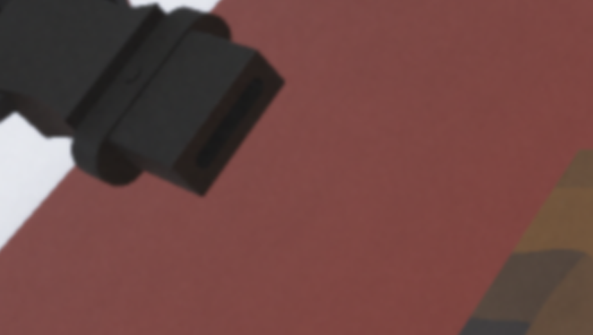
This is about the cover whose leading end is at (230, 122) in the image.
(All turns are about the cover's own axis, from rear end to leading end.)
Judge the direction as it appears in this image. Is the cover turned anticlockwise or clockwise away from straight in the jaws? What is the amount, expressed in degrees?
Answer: 20° anticlockwise

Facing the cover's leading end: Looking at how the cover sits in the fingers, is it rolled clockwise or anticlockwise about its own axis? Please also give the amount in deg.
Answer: 20° anticlockwise

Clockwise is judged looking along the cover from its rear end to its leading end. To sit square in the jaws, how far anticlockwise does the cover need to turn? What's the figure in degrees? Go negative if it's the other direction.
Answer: 20
